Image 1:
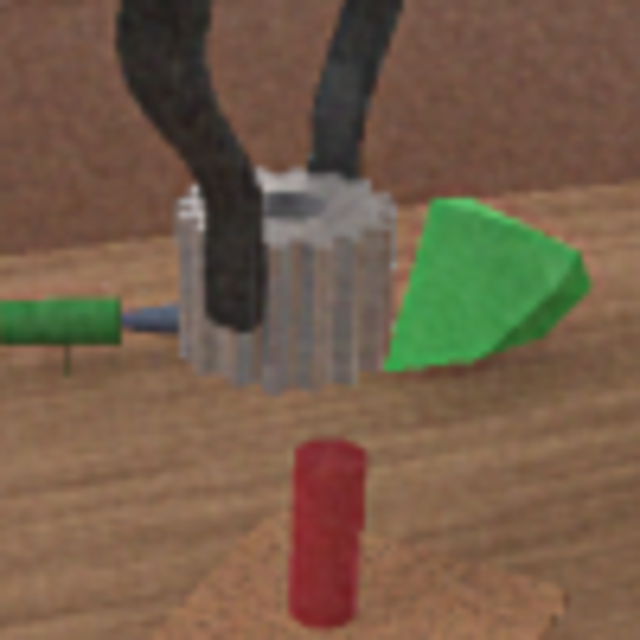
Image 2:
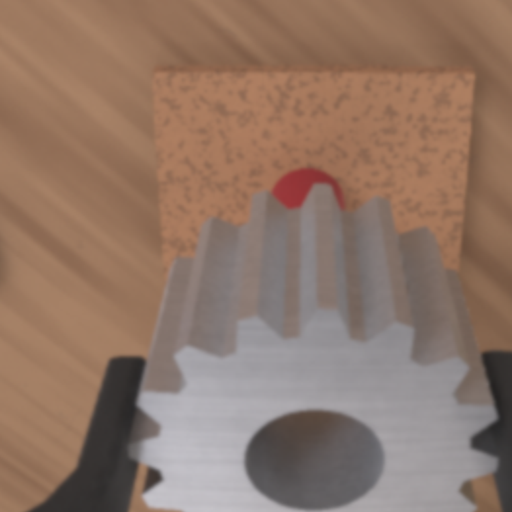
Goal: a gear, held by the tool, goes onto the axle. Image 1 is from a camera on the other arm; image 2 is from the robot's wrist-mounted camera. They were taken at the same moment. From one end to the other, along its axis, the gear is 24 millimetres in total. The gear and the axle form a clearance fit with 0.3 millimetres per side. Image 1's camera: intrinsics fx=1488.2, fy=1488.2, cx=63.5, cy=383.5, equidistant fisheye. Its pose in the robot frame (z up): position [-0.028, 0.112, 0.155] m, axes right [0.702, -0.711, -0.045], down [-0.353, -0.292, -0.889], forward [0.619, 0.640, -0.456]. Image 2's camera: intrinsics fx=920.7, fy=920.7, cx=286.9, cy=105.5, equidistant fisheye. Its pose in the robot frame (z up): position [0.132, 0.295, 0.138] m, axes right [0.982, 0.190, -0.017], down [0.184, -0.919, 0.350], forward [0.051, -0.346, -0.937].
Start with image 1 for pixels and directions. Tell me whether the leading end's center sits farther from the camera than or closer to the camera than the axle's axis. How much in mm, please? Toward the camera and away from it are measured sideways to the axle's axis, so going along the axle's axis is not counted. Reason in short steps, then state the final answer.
Image 1: leading end at (284, 346), axle at (330, 456)
Image 2: leading end at (312, 319), axle at (307, 302)
Let g be the gap along the axis, d the offset away from image 1's camera, and s the offset to the right in image 1
s ≈ -8.0 mm
In image 1 it looks 17.1 mm out along the axis: 0.87 g + 0.5 d + 0.01 s = 17.1
In image 2 it looks 0.5 mm across the axis (right is positive): 0.92 d + 0.4 s = 0.5
Solving: g = 17.4 mm, d = 4.0 mm
Answer: 4.0 mm farther
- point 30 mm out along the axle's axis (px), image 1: (337, 285)
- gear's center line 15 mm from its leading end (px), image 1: (286, 258)
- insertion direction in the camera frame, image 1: [0.05, 0.89, 0.46]
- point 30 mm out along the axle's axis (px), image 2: (308, 453)
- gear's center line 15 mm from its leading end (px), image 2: (313, 403)
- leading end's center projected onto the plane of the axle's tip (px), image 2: (311, 244)
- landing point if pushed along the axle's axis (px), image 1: (282, 442)
